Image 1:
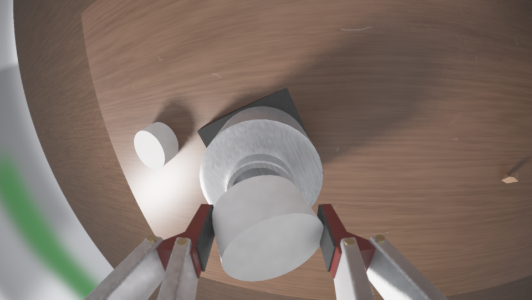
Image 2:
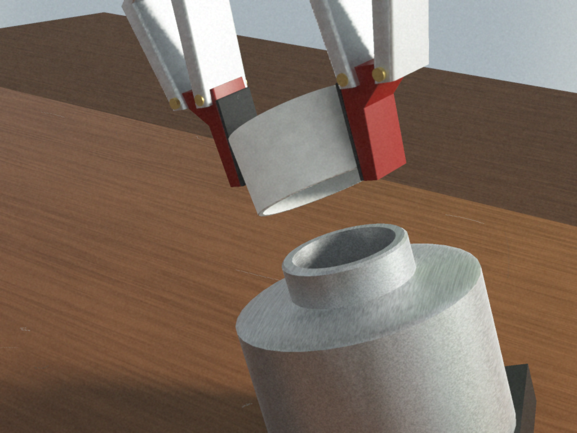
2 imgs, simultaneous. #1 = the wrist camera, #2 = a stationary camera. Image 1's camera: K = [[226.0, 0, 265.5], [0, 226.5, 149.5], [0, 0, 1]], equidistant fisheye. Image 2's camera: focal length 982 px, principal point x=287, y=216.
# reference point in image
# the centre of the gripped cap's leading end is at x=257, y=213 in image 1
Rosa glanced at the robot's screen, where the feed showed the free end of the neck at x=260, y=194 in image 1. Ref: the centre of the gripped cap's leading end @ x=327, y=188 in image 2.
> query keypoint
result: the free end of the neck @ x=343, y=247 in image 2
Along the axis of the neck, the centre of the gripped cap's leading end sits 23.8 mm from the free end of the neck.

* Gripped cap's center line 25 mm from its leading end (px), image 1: x=272, y=245
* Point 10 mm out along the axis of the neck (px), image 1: x=260, y=202
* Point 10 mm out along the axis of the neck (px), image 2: x=336, y=222
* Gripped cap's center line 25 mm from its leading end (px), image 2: x=302, y=125
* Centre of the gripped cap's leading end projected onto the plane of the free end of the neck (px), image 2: x=343, y=248
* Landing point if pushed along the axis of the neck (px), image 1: x=258, y=192

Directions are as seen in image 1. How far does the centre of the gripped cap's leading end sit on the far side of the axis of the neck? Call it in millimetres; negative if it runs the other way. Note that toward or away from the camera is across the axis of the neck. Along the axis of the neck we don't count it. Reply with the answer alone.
-1

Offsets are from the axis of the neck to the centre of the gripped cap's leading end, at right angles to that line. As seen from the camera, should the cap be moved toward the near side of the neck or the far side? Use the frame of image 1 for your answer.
far

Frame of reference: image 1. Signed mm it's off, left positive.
1 mm

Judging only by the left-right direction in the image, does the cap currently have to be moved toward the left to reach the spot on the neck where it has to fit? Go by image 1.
No

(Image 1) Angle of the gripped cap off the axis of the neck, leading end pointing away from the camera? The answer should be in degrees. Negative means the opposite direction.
-9

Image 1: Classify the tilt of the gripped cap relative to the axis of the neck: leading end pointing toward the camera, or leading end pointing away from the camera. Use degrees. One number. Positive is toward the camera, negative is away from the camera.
9

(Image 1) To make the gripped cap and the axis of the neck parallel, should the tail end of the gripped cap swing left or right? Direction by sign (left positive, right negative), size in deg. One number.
19

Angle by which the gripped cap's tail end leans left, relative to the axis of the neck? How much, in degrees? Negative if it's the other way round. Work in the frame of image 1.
-19

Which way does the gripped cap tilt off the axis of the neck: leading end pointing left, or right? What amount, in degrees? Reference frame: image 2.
Right, 7°

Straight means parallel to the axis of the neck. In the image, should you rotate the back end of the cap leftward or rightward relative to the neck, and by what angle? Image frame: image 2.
Rightward, 7°

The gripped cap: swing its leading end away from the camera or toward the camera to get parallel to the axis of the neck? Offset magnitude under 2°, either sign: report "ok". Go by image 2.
Away

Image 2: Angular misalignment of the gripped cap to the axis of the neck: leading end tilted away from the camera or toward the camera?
Toward
